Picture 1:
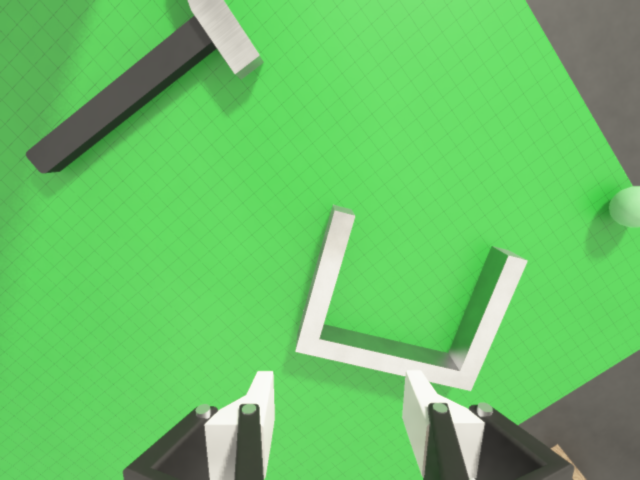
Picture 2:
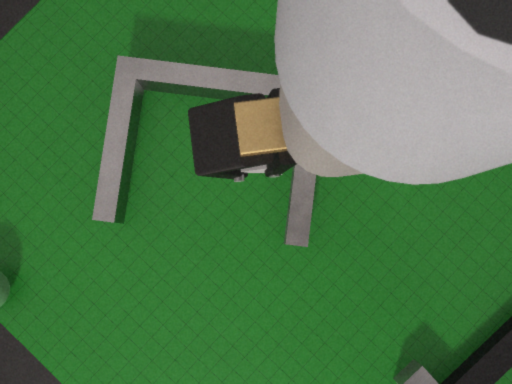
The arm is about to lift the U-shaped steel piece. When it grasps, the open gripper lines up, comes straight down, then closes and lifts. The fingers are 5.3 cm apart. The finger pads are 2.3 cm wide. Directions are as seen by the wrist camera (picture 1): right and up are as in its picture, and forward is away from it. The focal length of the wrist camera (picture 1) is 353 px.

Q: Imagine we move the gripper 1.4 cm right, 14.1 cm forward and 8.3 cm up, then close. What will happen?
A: It swings in the fingers, since they grip too far from its center of mass.

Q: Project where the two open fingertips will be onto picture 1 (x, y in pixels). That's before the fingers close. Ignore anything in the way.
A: (313, 215) and (379, 215)

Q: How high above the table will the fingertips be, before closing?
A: 1.8 cm

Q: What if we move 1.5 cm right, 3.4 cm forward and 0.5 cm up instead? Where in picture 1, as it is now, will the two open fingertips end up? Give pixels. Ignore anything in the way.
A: (311, 356) and (417, 355)

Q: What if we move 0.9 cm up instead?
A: (273, 374) and (403, 374)

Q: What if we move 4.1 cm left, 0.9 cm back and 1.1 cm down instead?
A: (163, 434) and (302, 433)

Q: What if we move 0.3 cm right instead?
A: (281, 395) and (411, 394)

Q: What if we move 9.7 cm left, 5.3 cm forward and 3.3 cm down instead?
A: (111, 413) and (206, 412)

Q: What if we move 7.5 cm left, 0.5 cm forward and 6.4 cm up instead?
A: (97, 239) and (223, 239)

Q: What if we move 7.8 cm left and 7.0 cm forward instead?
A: (159, 344) and (247, 344)
